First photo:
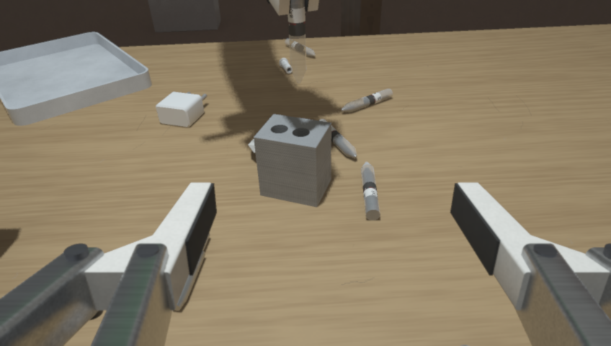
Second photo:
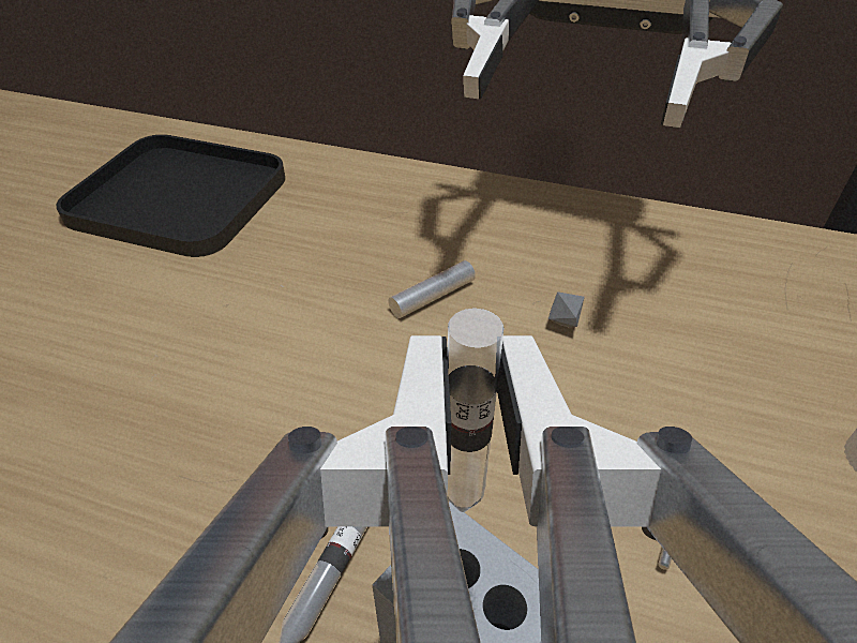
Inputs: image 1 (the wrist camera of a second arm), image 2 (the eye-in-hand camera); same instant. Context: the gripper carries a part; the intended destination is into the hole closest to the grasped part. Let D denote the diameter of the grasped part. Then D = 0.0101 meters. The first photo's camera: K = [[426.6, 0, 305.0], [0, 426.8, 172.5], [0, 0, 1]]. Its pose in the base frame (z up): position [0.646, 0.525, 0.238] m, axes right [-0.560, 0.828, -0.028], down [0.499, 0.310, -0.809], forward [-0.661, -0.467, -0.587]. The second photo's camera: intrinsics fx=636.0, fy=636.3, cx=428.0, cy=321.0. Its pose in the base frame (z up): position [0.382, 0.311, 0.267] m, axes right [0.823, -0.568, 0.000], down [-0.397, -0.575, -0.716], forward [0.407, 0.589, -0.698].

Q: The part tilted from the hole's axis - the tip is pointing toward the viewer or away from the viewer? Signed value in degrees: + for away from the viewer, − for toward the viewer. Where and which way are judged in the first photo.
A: 0.0
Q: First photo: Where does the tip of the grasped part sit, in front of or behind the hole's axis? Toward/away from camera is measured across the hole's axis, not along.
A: Behind
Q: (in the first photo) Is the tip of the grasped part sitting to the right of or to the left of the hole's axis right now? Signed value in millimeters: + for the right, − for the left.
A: 0
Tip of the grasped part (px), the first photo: [299, 82]
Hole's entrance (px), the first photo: [301, 132]
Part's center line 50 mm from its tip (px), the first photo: [296, 2]
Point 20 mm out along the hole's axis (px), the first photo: [300, 106]
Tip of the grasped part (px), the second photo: [462, 507]
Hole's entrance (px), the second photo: [459, 569]
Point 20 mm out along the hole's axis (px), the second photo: [461, 536]
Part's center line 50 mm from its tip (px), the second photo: [472, 377]
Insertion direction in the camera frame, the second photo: [0.00, 0.72, 0.70]
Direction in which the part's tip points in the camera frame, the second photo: [0.00, 0.72, 0.70]
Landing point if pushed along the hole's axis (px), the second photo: [457, 572]
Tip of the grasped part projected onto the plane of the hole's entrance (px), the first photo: [301, 131]
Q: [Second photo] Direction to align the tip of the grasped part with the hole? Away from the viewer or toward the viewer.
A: Away
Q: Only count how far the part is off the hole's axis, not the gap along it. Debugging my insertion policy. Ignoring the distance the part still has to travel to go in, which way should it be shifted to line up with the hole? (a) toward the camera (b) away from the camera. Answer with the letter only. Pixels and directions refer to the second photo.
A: b
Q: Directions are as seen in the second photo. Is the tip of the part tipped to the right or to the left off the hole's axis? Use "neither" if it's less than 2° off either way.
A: neither
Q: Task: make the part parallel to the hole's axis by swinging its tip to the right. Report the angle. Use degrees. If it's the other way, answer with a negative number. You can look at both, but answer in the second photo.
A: 0.0
